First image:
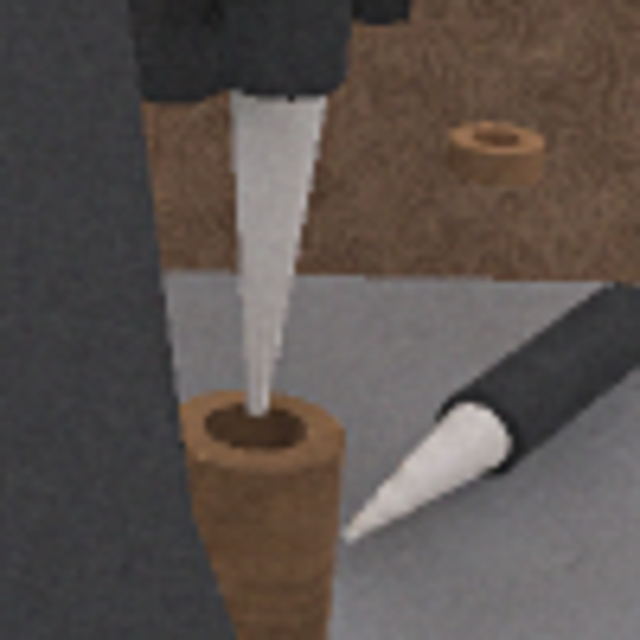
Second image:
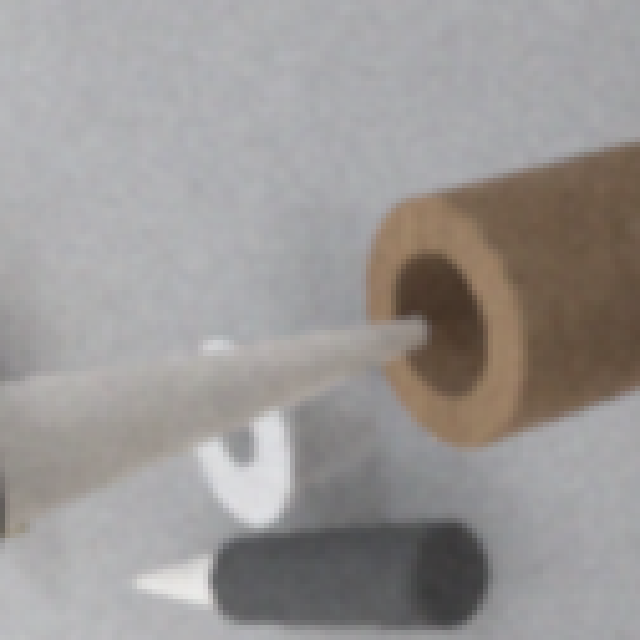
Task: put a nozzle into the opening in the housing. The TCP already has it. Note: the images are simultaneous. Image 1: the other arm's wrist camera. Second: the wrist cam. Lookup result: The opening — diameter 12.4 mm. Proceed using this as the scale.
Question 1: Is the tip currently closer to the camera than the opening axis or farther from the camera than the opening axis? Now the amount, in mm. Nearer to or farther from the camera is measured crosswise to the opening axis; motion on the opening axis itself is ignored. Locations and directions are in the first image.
0 mm

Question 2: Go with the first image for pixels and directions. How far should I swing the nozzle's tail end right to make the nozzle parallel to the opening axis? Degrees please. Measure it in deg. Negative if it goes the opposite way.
0
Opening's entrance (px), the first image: [255, 427]
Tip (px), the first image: [256, 410]
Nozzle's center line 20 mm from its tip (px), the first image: [267, 255]
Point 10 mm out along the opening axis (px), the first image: [261, 350]
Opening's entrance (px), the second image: [438, 325]
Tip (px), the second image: [418, 331]
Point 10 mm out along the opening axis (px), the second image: [343, 354]
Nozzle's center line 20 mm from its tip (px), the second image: [216, 392]
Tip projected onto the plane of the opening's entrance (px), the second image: [438, 325]
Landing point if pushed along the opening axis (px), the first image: [255, 427]
